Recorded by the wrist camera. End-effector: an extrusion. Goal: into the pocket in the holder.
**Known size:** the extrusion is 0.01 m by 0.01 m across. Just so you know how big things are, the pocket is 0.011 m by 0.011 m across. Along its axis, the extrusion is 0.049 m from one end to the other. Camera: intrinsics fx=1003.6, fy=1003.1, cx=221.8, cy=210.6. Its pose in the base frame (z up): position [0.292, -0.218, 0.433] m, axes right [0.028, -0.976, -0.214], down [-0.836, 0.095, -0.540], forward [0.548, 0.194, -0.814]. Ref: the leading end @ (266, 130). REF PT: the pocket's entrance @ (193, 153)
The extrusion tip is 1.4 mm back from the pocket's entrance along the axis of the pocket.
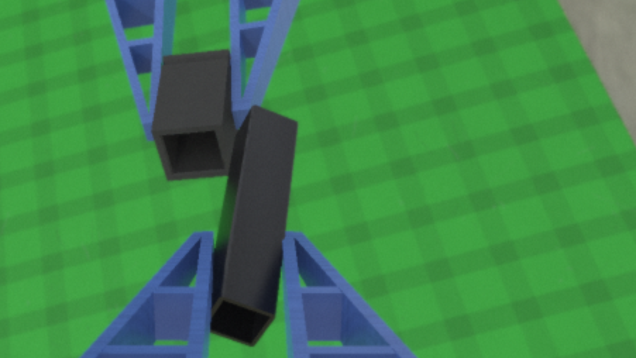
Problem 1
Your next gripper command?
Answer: Tilt the extrusion's tail end 4° right, pivoting on its leading end. Turn it 32° counterclockwise, as seen from its tail end. Move the extrusion 0.0143 m left and 0.0096 m farther from the camera. Then guide it straight in.
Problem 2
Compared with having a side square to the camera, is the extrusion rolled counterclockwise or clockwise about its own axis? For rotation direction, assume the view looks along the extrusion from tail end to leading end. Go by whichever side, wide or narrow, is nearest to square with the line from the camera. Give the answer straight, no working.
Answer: clockwise
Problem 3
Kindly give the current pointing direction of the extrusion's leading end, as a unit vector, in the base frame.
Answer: [0.98, -0.06, -0.21]
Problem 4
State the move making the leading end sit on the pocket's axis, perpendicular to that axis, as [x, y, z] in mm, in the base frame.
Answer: [-0.9, 16.3, -5.4]
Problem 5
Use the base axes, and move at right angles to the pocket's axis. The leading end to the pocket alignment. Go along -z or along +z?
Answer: -z
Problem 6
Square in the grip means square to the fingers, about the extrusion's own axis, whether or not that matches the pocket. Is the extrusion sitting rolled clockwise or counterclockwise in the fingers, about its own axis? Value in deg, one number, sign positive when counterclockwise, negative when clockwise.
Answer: -23
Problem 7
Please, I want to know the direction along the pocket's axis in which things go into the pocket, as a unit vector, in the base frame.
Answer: [0.99, 0.00, -0.17]
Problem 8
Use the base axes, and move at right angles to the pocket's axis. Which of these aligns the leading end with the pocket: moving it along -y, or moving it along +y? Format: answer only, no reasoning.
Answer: +y
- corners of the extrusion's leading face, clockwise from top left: (253, 103), (299, 122), (279, 155), (234, 138)
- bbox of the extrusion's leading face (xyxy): [234, 103, 299, 155]
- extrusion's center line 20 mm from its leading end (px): (255, 200)
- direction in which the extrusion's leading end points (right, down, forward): [0.13, -0.71, 0.69]
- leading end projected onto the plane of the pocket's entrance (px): (266, 125)
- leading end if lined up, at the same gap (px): (193, 158)
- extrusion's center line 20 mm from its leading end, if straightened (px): (262, 203)
